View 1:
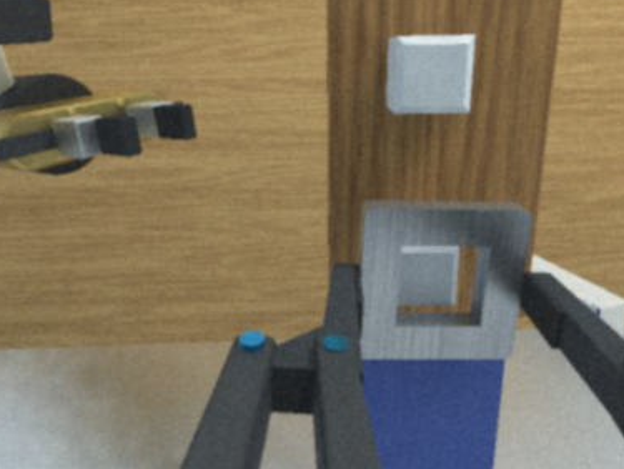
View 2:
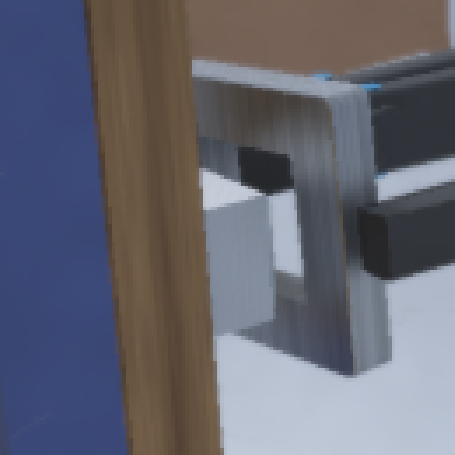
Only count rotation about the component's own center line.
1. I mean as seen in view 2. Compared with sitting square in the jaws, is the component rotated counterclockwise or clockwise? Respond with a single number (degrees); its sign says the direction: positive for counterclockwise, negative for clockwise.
0
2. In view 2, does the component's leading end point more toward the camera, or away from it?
Toward
